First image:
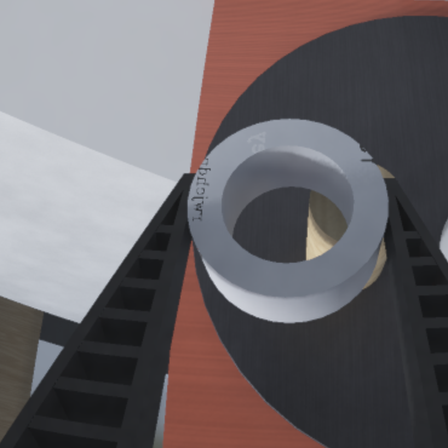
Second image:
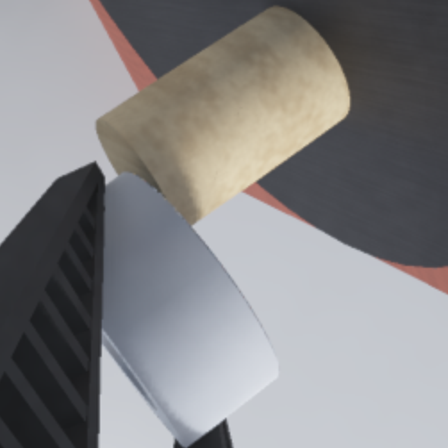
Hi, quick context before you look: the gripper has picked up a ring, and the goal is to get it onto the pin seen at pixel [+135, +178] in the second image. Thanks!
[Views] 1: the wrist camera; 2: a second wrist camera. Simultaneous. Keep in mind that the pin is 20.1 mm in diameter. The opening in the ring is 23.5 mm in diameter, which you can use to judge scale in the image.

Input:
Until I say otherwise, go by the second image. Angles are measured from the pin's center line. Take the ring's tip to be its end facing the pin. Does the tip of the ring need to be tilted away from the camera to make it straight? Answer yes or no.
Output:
yes
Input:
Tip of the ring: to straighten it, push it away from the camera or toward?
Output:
Away
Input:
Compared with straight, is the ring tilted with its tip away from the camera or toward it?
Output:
It's tilted with its tip toward the camera.
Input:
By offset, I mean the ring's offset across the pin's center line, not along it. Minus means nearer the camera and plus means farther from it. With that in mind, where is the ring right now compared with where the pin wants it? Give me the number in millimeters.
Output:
-2 mm
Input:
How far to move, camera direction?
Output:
2 mm away from the camera.
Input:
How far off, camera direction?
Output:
2 mm too close to the camera.
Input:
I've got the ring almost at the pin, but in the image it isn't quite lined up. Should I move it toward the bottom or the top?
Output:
top
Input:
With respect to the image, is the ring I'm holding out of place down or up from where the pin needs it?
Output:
down
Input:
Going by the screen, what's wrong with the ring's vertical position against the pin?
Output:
It's low
